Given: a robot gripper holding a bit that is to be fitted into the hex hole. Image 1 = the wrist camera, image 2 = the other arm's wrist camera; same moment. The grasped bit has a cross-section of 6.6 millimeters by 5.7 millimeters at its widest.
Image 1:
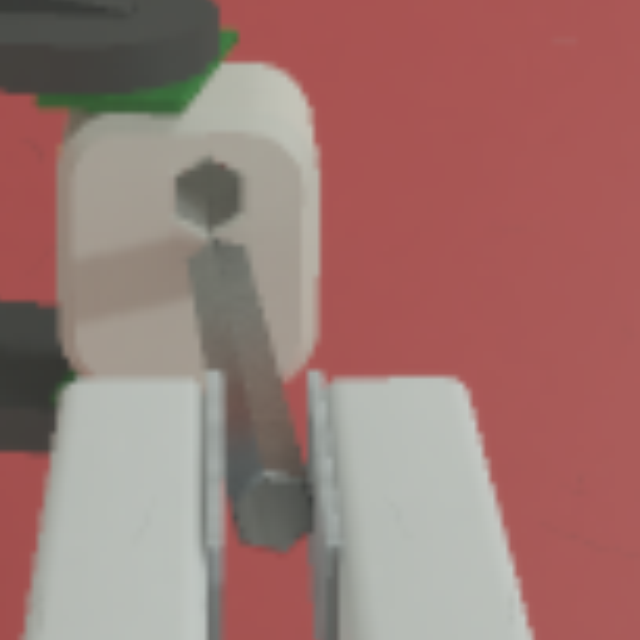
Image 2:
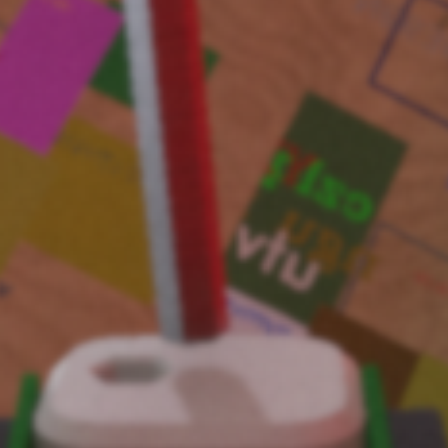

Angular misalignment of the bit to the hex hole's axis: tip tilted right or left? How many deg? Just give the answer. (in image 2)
right, 5°

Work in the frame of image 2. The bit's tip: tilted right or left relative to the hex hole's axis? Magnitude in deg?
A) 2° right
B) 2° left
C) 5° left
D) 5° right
D

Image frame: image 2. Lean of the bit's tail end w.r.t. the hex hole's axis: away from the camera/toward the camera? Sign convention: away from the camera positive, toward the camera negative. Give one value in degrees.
5

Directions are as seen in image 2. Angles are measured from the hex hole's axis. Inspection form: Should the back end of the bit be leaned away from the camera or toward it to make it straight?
The back end should be leaned 5° toward the camera.

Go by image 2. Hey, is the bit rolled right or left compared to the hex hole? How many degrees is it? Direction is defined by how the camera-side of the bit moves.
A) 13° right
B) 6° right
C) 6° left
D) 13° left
A

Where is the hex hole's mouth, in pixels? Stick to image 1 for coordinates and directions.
(207, 197)

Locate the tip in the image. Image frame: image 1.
(219, 268)

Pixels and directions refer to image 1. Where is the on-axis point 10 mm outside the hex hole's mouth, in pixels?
(207, 241)

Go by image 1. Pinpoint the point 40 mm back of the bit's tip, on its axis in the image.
(260, 455)

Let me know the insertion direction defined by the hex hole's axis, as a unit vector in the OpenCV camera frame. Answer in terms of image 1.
[-0.02, -0.25, 0.97]

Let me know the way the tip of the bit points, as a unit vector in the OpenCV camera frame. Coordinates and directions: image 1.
[-0.09, -0.16, 0.98]

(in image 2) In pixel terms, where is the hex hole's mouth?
(131, 369)

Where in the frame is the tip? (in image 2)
(196, 337)

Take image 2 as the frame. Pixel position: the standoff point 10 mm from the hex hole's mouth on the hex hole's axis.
(127, 267)

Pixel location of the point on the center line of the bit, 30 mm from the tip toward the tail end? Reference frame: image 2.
(162, 17)

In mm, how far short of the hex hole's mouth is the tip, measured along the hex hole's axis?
2.7 mm

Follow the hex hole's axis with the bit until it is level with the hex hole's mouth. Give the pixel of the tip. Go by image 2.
(197, 364)

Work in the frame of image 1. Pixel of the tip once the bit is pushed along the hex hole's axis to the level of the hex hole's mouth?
(219, 256)

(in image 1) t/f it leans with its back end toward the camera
true

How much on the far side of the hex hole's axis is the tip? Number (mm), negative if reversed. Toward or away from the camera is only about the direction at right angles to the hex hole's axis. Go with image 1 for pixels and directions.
6.1

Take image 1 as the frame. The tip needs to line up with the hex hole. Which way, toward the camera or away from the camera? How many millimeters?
toward, 6.1 mm
